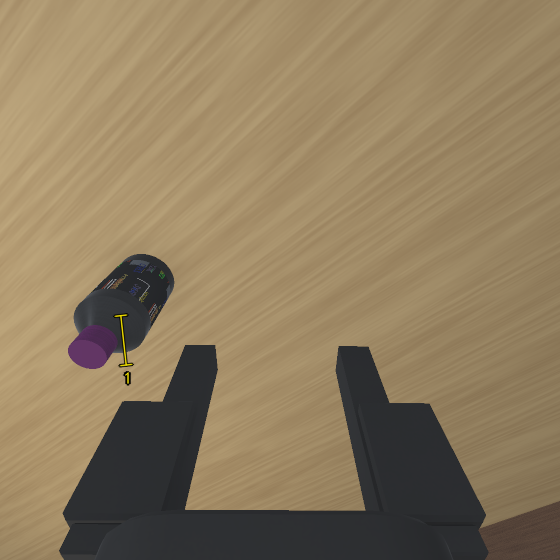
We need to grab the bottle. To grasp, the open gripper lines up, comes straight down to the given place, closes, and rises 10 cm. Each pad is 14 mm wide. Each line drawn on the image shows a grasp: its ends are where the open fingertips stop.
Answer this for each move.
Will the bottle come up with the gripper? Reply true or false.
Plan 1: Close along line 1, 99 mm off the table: false
